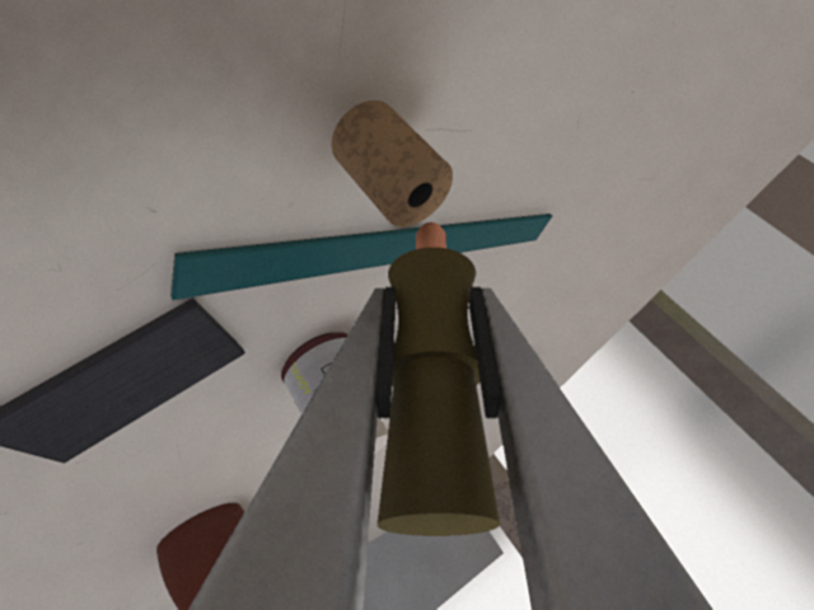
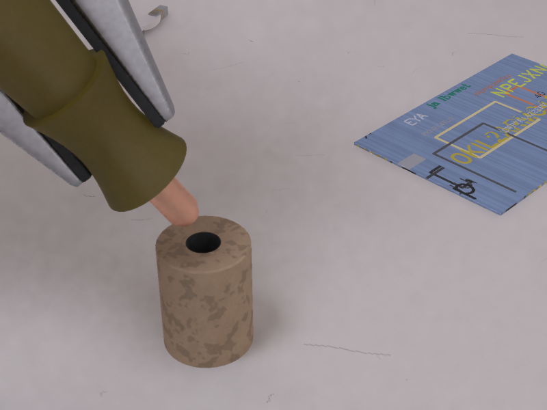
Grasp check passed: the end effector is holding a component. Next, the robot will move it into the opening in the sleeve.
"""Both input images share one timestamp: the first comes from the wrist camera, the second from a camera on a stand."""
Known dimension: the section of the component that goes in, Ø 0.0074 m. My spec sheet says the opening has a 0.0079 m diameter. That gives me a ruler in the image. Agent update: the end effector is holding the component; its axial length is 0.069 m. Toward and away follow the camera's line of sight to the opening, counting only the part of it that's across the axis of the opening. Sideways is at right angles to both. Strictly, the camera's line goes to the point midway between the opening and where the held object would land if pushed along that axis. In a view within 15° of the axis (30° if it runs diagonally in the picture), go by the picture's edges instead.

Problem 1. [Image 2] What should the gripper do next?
Tilt the component's tail end 34° right and 2° to the far side, pivoting on its tip. Shift the component 2.6 mm right and 2.9 mm to the far side. Then guide it straight in.
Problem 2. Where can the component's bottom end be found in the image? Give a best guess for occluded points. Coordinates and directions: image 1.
[430, 229]
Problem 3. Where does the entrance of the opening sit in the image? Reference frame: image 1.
[420, 195]
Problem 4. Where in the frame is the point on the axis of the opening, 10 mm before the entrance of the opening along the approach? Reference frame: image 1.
[443, 219]
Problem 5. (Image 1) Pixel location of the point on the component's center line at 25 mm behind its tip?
[432, 312]
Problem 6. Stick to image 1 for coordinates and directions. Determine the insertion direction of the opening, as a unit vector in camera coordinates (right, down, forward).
[-0.56, -0.70, 0.45]
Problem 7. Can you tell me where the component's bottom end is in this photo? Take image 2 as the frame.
[189, 217]
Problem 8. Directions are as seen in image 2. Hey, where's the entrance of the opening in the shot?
[203, 242]
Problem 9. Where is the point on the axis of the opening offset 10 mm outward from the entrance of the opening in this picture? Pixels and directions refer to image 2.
[201, 205]
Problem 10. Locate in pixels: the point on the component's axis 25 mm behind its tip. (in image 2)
[115, 140]
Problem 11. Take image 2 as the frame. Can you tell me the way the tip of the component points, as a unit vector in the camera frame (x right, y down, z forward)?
[0.55, 0.63, 0.55]
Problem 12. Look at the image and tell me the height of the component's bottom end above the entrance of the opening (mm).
9.0
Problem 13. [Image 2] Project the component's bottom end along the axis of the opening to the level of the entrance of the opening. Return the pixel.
[191, 251]
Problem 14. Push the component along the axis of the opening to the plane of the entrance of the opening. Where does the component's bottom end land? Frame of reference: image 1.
[410, 207]
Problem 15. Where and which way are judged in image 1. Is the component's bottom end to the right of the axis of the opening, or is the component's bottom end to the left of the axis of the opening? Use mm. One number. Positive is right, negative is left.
-3.8
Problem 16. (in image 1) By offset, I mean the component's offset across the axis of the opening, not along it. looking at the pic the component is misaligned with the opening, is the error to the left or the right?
to the left
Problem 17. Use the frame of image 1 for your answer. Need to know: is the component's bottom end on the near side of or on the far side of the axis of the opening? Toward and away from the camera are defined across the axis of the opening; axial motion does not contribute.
far side
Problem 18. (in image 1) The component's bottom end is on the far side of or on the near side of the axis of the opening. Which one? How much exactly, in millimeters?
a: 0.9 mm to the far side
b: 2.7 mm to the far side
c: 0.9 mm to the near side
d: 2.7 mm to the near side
a
